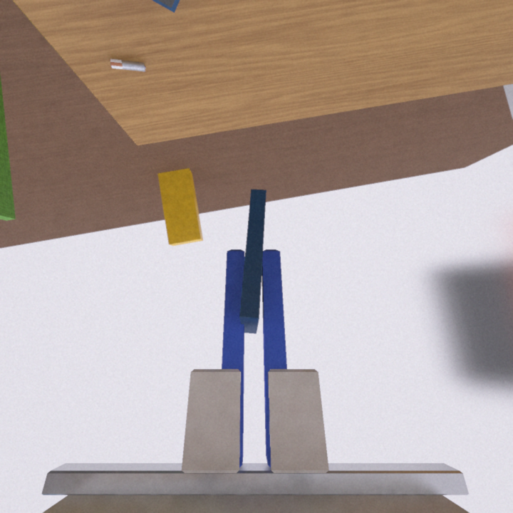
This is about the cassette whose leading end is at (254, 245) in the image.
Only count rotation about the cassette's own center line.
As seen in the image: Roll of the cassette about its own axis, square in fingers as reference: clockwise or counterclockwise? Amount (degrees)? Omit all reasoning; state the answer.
clockwise, 4°

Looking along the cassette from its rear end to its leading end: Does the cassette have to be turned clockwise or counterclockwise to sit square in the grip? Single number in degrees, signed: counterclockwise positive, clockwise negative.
-4

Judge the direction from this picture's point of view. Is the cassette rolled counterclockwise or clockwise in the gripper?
clockwise

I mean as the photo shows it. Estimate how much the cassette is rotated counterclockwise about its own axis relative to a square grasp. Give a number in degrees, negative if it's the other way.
-4
